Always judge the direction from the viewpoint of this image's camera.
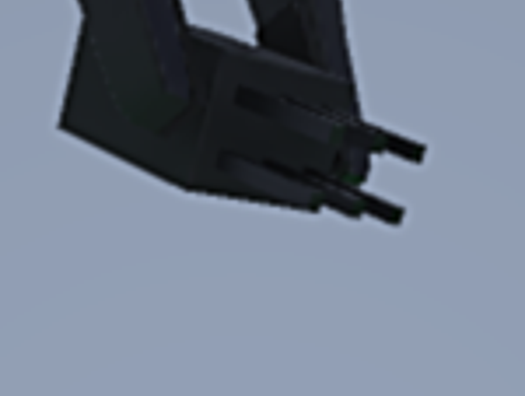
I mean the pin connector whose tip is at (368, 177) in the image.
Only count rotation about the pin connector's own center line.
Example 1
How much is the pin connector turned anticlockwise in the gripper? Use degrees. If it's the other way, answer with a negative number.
7.4
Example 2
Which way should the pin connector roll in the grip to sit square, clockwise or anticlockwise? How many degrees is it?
7.4° clockwise
